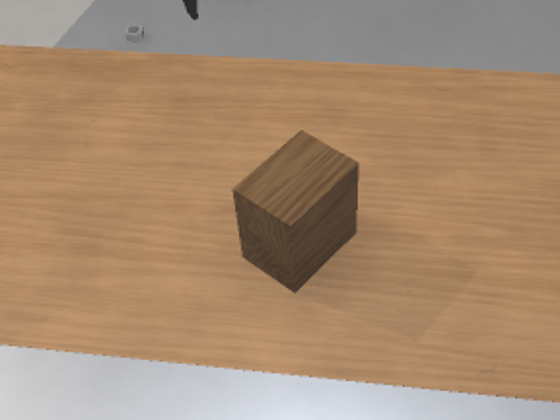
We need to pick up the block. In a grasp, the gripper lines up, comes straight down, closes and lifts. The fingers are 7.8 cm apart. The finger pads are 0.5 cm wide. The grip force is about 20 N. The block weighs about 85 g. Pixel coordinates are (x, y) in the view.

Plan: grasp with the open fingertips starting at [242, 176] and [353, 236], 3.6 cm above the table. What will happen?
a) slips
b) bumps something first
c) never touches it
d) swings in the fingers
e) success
e
